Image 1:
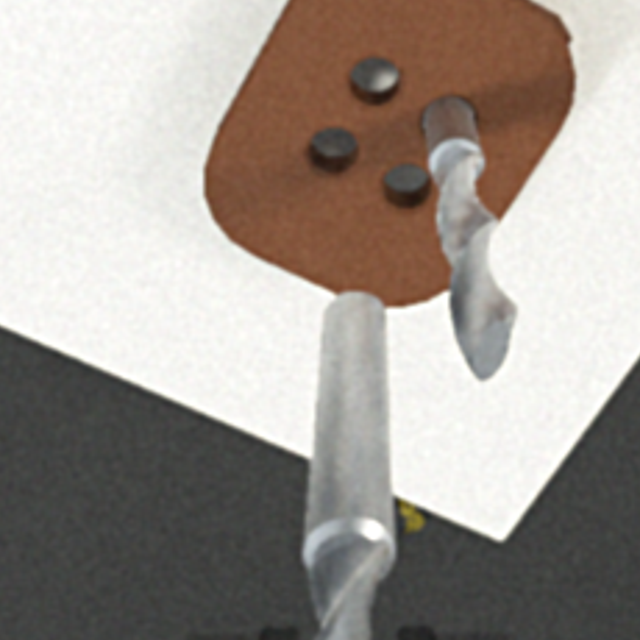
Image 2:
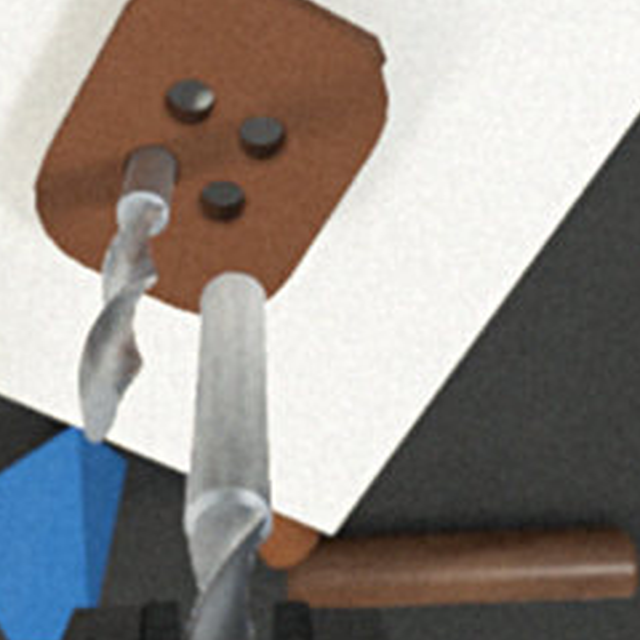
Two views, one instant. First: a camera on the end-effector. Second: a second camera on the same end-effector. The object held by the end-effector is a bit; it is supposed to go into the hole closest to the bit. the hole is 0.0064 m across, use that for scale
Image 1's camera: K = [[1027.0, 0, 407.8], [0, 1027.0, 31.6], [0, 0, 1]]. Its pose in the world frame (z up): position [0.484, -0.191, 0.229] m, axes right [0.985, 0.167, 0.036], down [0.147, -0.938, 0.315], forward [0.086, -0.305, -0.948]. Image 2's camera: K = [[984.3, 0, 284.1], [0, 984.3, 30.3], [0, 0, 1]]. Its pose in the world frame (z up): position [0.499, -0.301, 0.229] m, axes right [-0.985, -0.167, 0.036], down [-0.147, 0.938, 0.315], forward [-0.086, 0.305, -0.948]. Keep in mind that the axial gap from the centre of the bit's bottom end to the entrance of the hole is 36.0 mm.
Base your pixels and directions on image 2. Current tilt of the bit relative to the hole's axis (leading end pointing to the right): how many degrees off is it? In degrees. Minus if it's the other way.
0
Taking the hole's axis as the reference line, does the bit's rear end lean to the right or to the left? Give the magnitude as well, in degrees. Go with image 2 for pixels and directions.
0 degrees
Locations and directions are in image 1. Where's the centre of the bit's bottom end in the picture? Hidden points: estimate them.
[354, 316]
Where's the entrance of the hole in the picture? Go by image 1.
[333, 152]
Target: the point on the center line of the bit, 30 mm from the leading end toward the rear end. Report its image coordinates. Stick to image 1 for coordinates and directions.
[348, 580]
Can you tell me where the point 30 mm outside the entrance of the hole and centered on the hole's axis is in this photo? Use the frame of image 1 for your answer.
[323, 282]
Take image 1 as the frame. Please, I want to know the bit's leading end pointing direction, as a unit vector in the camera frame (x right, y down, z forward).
[-0.04, -0.32, 0.95]
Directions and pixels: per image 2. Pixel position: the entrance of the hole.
[261, 140]
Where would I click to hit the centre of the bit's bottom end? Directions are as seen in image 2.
[233, 297]
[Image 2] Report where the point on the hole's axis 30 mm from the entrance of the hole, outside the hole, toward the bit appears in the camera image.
[265, 263]
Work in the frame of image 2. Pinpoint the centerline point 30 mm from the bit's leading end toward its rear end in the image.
[228, 548]
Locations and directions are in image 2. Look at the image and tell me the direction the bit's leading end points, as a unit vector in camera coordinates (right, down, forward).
[-0.04, -0.32, 0.95]
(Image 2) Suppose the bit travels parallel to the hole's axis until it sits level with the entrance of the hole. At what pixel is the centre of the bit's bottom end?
[237, 141]
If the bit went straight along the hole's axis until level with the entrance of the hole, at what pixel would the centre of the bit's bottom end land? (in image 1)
[358, 152]
